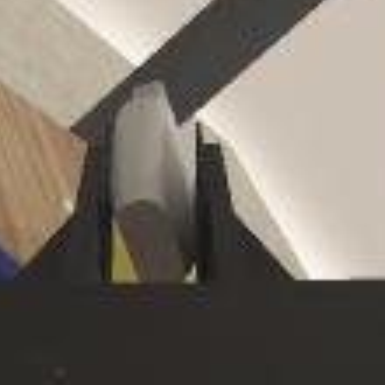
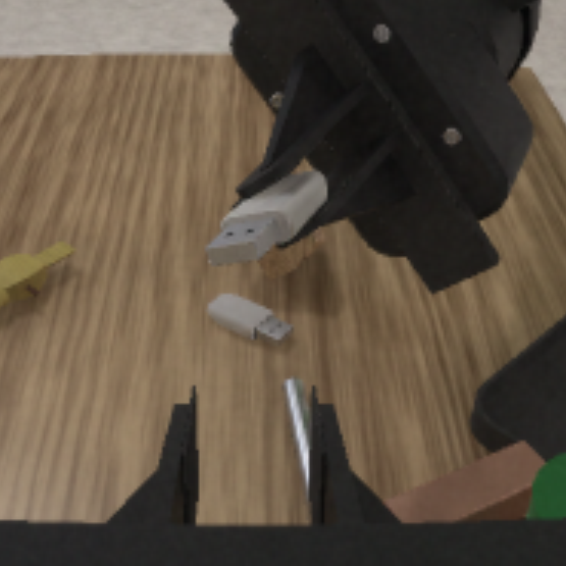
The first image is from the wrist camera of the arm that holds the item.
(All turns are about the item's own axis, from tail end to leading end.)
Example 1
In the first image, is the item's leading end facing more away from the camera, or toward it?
Away
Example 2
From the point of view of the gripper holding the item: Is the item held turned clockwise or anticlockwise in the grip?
Anticlockwise
